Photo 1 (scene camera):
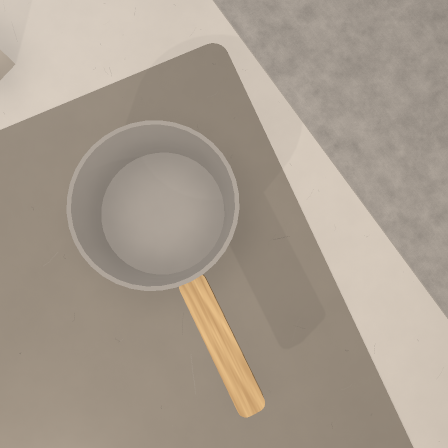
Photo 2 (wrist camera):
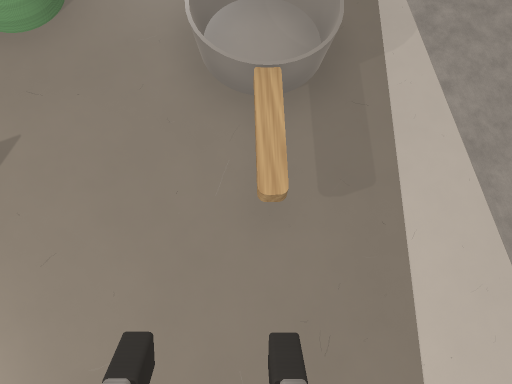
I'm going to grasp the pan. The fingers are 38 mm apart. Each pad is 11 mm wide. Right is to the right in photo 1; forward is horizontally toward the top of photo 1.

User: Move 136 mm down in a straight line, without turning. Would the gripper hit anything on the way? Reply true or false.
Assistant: false
